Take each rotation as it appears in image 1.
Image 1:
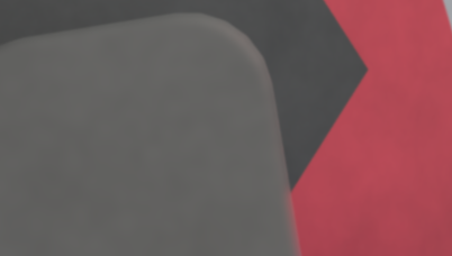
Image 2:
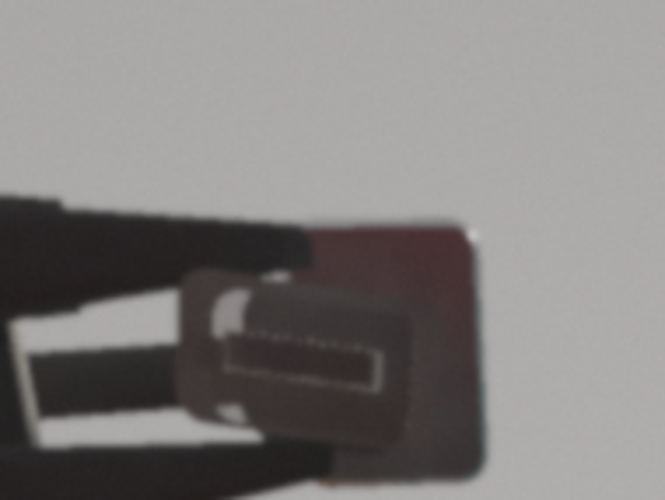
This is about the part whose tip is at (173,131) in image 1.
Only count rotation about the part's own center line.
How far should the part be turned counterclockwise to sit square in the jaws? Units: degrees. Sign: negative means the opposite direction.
-10
